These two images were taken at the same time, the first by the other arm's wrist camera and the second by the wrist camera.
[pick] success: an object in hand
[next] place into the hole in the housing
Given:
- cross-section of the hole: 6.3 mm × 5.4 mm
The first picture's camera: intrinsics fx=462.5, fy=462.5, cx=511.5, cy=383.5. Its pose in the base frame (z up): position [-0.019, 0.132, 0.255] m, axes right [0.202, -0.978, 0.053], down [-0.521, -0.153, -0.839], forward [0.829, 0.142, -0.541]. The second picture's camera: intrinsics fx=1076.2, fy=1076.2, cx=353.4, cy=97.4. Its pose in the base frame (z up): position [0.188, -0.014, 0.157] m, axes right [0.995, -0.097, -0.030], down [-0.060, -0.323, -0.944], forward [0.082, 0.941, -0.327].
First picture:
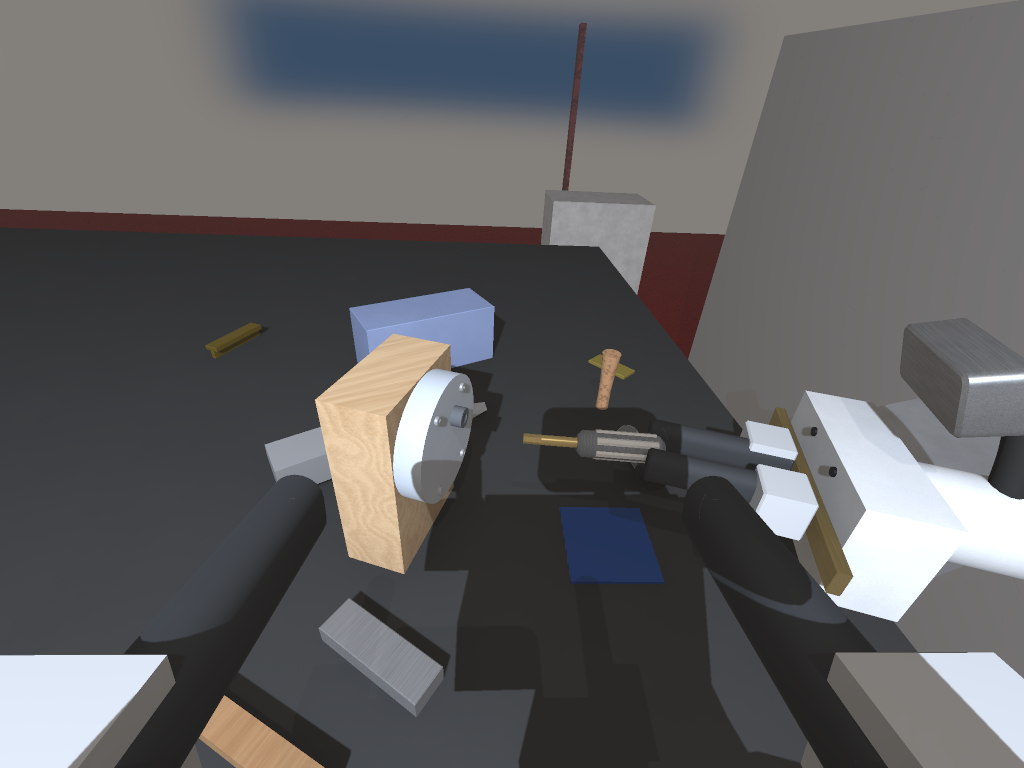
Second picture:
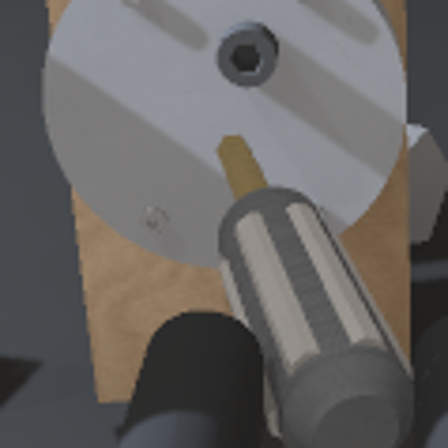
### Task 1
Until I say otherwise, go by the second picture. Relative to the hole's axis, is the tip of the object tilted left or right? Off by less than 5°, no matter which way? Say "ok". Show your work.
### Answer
Tip at (232, 147)
50 mm back along its center line: (296, 293)
If it were straight, that would be at (194, 294)
The difference has a component of 98.0 px right
At about 7.85 px/mm, that's 98.0 / 7.85 = 12.5 mm
Its tail end leans asin(12.5 / 50) = 14° that way, so its tip points left
So: Left
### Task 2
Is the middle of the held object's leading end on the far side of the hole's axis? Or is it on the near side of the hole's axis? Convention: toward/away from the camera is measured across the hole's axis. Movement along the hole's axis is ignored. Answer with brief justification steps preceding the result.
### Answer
The second picture: tip at (232, 147), hole at (246, 59)
The first picture: tip at (523, 438), hole at (464, 417)
Let g be the gap along the axis, d the offset away from the second picture's camera, and s the offset to the right in the second picture
s ≈ 1.7 mm
In the second picture it looks 15.2 mm out along the axis: 0.3 g + 0.95 d - 0.01 s = 15.2
In the first picture it looks 34.3 mm out along the axis: 0.96 g + 0.11 d + 0.27 s = 34.3
Solving: g = 34.7 mm, d = 5.1 mm
So: Far side
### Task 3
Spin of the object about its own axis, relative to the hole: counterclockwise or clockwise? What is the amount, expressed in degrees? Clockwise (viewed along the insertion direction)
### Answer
Can't tell exactly from this view: probably between 23° clockwise and 9° counterclockwise. A closer look or another angle would help.
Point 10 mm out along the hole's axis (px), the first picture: (481, 421)
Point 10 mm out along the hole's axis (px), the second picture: (242, 74)
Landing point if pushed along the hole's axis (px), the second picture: (248, 83)
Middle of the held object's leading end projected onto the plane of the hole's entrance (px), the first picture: (465, 424)
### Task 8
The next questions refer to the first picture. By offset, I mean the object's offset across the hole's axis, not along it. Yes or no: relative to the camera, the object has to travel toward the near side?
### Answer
Yes
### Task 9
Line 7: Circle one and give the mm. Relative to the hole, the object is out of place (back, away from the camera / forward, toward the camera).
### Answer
Back, away from the camera, 3.4 mm
